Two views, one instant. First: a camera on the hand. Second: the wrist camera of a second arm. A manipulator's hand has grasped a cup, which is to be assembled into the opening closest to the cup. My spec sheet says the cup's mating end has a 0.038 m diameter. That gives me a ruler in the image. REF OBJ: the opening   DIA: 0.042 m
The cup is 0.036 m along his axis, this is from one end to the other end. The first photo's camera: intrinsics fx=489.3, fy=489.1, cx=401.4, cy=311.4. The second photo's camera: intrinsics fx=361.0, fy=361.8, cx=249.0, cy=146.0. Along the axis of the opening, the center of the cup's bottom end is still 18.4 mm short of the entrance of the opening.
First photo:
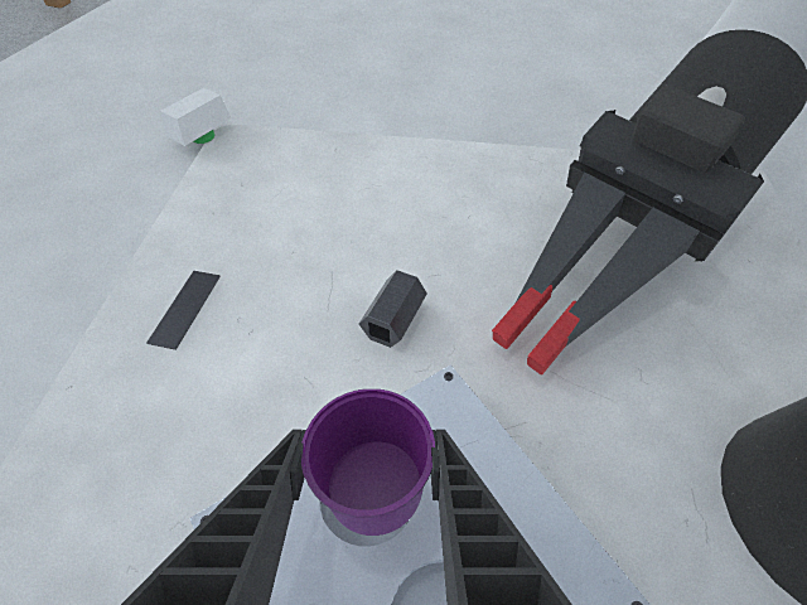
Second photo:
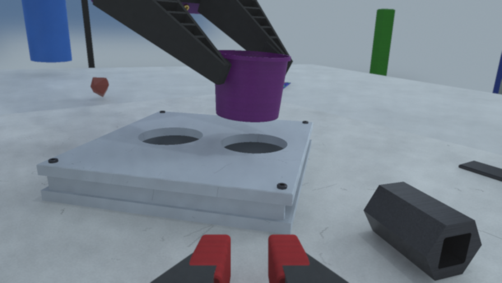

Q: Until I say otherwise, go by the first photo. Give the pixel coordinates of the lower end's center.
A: [374, 485]

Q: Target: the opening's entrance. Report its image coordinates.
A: [367, 493]

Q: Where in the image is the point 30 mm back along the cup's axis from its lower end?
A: [369, 453]

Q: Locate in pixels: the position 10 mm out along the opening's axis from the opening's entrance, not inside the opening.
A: [366, 486]

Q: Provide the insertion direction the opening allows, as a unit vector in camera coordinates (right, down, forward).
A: [0.00, 0.60, 0.80]

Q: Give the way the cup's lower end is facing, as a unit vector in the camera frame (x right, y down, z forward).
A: [0.02, 0.64, 0.77]

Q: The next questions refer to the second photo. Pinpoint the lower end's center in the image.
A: [247, 114]

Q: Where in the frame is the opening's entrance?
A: [253, 142]

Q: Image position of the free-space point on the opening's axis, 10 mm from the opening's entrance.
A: [254, 127]

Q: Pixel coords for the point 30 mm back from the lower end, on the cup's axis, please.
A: [250, 63]

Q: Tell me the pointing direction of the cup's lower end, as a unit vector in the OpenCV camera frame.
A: [-0.07, 0.95, 0.32]

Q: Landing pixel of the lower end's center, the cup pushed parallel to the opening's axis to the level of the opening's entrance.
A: [246, 143]

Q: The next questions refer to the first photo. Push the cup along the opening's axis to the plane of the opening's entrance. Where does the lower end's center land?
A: [376, 499]

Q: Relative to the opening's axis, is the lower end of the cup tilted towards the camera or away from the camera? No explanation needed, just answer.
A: Towards

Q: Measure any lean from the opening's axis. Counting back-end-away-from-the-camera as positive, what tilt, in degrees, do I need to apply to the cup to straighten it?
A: -3 degrees

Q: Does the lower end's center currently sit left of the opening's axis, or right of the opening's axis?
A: Right

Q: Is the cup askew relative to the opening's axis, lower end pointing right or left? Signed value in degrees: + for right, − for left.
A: 1

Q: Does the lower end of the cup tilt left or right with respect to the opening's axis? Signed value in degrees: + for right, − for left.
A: 1

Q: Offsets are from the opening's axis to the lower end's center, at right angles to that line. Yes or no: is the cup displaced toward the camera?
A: Yes

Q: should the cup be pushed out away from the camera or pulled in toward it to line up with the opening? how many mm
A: pushed out away from the camera, 3.1 mm
